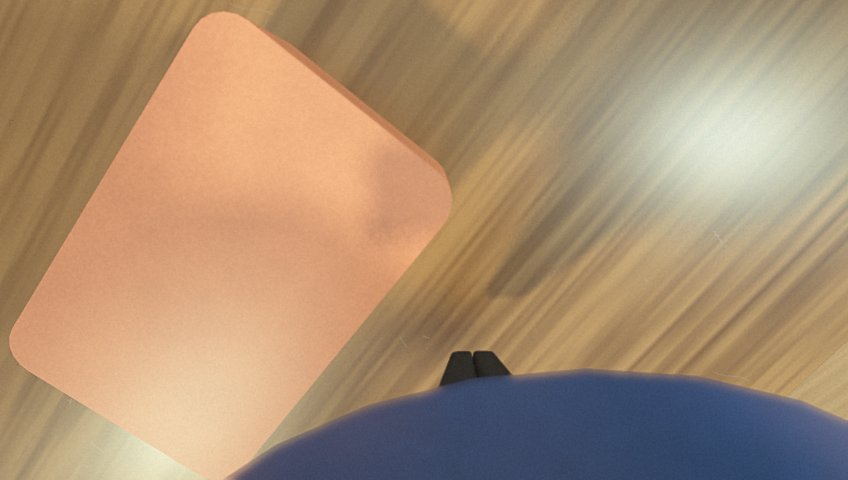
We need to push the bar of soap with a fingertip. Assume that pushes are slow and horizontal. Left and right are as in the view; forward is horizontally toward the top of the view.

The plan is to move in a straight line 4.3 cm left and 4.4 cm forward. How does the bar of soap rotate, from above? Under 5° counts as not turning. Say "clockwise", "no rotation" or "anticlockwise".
anticlockwise

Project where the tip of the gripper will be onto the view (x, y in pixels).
(288, 182)

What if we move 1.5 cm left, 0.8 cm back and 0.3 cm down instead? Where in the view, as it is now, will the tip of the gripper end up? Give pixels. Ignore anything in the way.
(412, 379)

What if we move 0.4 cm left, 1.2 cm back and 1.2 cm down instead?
(451, 372)
